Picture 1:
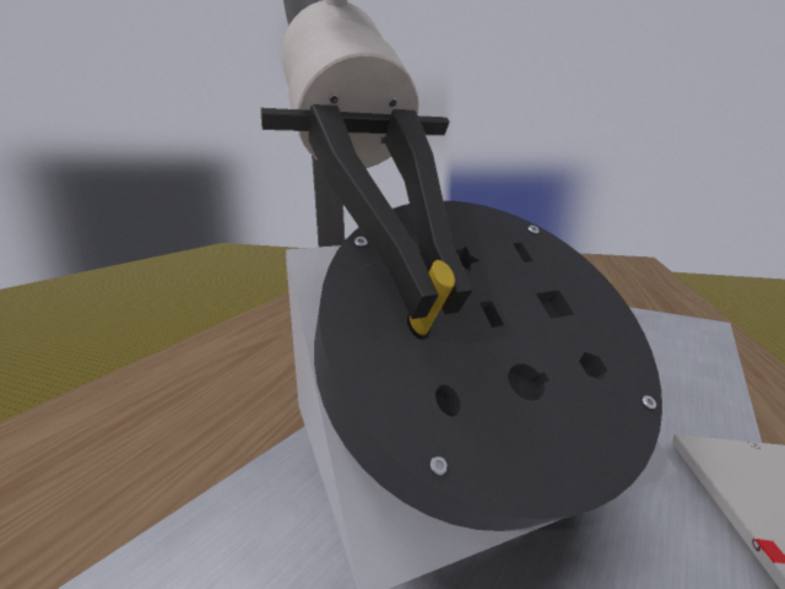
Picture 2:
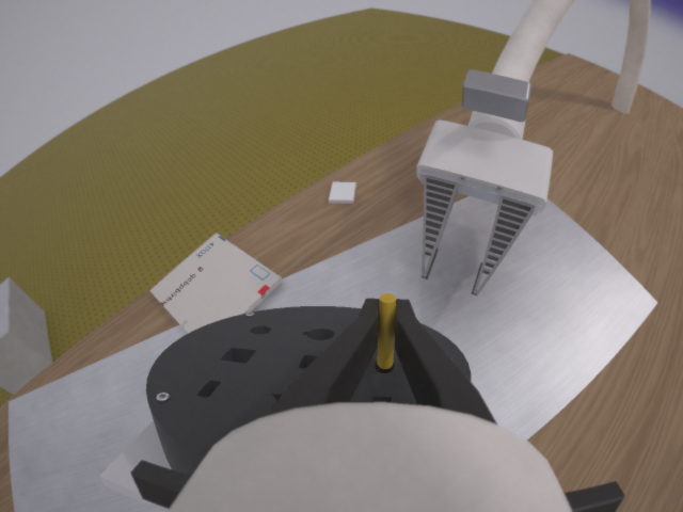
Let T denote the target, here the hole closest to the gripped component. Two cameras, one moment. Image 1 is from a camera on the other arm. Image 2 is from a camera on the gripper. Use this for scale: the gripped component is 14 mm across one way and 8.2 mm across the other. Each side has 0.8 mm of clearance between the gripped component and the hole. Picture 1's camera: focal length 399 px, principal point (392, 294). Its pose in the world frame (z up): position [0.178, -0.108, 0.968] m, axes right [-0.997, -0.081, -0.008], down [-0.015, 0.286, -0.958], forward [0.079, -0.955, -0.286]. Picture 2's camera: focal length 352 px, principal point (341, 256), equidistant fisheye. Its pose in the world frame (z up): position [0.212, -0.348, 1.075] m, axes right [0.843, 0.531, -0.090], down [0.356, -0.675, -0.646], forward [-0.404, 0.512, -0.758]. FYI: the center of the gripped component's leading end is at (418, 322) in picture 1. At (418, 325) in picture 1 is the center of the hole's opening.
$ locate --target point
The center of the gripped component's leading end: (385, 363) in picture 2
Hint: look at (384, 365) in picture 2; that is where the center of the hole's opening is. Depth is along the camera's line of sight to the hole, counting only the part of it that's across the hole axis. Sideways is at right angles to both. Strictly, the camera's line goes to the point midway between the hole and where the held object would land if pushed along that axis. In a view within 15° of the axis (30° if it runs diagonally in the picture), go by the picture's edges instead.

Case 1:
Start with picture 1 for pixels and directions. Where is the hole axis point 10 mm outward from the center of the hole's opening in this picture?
(424, 313)
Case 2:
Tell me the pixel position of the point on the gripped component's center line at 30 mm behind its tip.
(438, 283)
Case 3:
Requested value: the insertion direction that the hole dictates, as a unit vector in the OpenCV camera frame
[-0.23, 0.59, 0.78]
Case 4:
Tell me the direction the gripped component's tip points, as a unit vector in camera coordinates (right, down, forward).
[-0.22, 0.59, 0.78]
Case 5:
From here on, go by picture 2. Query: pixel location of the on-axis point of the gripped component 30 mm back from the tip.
(387, 310)
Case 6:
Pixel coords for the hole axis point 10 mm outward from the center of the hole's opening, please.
(384, 349)
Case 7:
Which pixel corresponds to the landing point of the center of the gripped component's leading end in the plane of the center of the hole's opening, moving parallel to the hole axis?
(384, 366)
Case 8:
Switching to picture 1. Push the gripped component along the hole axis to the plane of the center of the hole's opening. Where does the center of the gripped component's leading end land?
(417, 324)
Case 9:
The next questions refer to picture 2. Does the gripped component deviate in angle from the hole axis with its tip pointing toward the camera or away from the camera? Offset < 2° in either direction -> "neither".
neither
